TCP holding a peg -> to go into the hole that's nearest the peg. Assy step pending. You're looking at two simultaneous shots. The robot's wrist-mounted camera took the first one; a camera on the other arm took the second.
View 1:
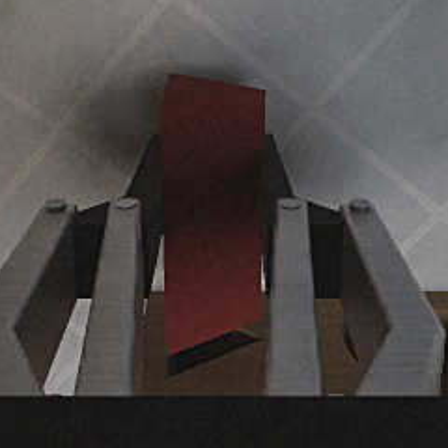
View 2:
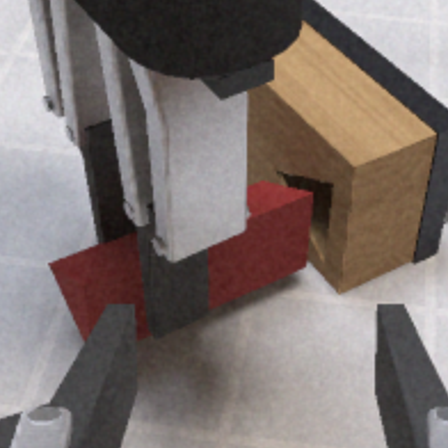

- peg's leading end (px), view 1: [200, 319]
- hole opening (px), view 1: [201, 337]
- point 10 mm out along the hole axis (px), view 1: [200, 309]
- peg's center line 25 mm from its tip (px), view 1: [199, 247]
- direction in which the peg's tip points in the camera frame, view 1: [0.00, 0.96, 0.29]
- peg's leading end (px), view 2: [293, 213]
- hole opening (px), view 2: [310, 206]
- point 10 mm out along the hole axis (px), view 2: [283, 217]
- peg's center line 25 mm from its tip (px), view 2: [223, 242]
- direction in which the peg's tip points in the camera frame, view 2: [0.84, -0.34, 0.42]
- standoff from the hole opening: 6.4 mm
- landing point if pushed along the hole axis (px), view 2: [310, 206]
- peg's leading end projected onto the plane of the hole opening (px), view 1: [200, 337]
